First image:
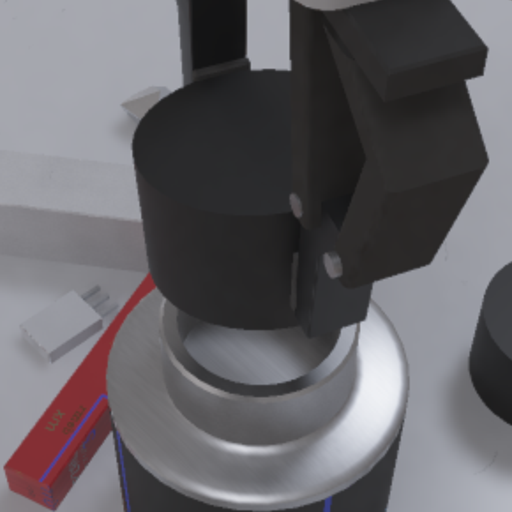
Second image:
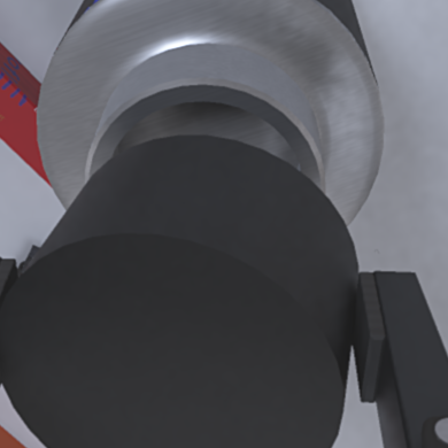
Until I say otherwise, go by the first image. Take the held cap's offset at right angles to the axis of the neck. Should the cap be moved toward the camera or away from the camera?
away from the camera

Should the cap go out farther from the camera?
Yes

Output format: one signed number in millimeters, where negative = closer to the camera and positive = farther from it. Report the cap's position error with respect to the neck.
-2.1

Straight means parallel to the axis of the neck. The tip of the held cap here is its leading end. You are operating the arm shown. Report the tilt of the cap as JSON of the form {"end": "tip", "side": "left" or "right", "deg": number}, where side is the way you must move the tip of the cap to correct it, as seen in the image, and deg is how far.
{"end": "tip", "side": "left", "deg": 4}

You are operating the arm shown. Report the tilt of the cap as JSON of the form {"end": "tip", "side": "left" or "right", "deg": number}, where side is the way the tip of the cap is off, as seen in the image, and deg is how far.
{"end": "tip", "side": "right", "deg": 4}

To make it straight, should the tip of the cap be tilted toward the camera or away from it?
The tip should be tilted 9° away from the camera.

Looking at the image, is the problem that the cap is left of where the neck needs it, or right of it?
It's right of it.

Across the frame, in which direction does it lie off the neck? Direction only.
right

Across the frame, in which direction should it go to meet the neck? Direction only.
left
